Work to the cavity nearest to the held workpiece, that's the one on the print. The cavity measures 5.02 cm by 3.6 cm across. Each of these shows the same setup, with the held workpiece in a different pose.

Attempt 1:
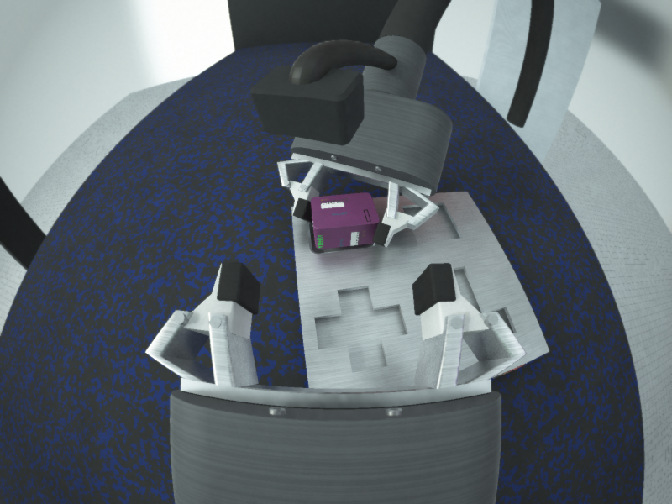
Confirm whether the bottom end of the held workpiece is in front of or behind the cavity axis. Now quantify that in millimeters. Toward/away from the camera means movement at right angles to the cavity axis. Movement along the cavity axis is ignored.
1.9 mm in front
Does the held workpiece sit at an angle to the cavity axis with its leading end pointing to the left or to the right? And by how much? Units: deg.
0°
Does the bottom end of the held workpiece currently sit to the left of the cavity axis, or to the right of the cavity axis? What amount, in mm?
2.1 mm right

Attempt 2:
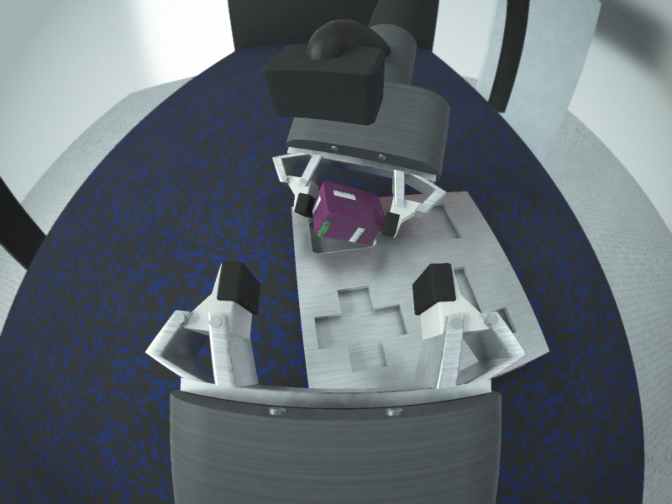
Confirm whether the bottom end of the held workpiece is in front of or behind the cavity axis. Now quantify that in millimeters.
3.7 mm in front
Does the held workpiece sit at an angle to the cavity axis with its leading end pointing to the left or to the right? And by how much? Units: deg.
23° left
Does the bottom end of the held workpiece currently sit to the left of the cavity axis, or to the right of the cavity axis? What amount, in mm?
0.8 mm right

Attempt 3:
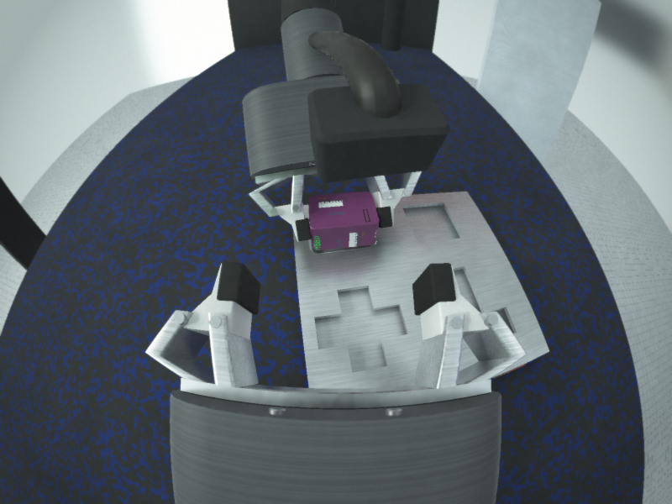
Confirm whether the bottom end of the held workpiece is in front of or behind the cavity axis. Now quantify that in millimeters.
8.3 mm in front
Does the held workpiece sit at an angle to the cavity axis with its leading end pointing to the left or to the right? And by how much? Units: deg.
1° right
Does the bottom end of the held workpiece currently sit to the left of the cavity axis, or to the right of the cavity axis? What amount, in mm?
1.4 mm right

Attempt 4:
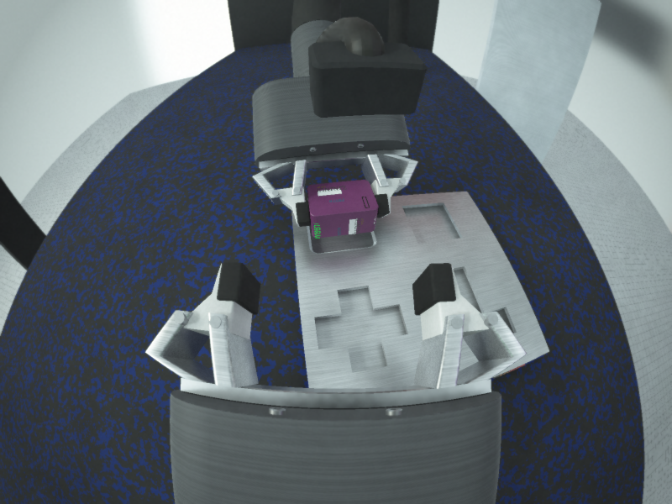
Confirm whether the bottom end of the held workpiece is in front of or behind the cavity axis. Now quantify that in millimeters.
0.0 mm
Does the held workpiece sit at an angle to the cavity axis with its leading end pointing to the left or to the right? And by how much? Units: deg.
0°
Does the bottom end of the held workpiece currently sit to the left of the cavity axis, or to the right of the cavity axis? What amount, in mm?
0.0 mm

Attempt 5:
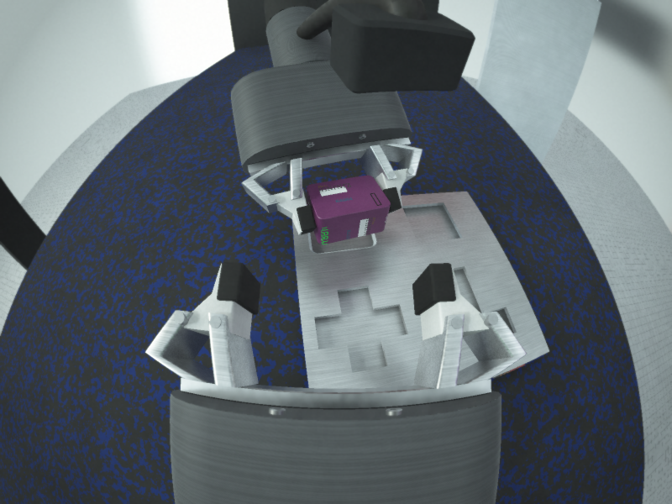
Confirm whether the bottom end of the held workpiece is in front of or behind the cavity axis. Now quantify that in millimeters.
16.2 mm in front
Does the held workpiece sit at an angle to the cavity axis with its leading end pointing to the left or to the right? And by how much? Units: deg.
2° left
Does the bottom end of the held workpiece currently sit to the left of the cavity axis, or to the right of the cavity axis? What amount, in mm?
3.3 mm right

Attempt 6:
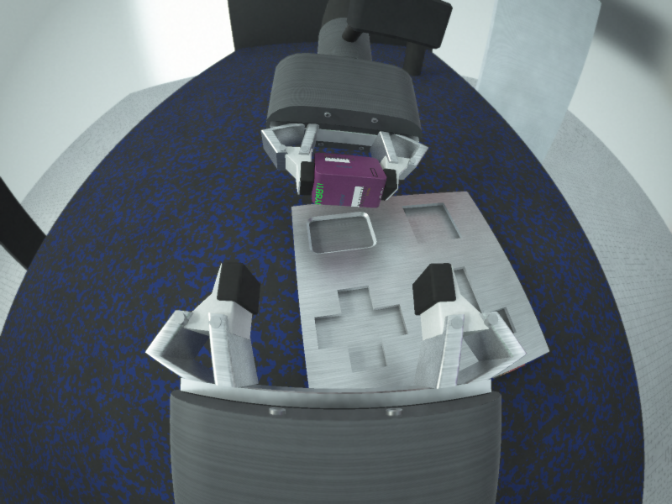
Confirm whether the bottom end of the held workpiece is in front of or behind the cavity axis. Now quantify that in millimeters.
5.3 mm behind
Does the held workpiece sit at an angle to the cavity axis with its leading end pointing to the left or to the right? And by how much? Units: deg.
7° left
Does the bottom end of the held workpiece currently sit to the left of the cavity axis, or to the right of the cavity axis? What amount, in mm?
1.8 mm right

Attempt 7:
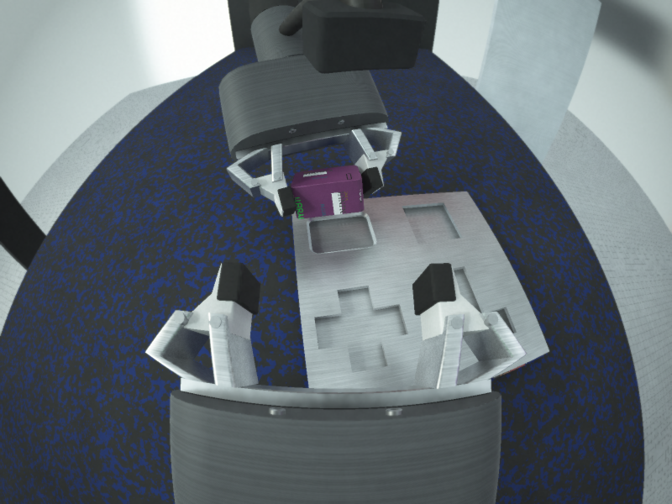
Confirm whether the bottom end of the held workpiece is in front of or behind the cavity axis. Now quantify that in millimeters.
0.2 mm in front
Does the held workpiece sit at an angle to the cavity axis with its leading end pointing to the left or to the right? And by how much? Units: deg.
7° right
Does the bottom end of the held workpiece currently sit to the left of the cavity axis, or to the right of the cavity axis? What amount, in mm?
8.4 mm left

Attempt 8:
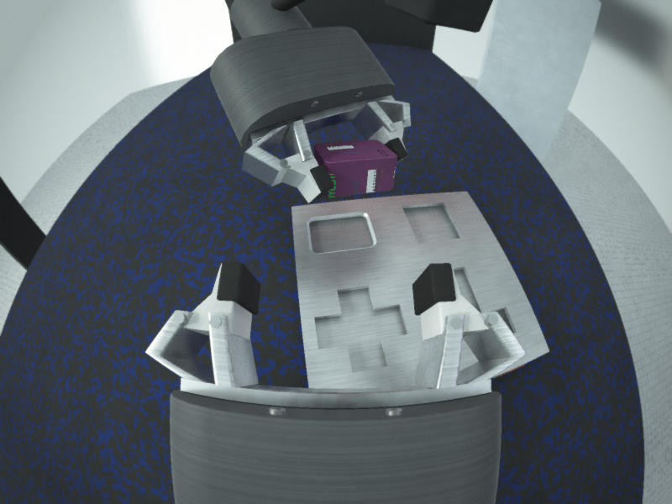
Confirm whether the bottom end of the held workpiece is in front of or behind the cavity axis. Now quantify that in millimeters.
1.0 mm behind
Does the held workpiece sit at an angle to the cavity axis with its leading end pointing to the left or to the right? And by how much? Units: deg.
0°
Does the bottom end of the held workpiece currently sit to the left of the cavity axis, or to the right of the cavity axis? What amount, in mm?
7.7 mm right
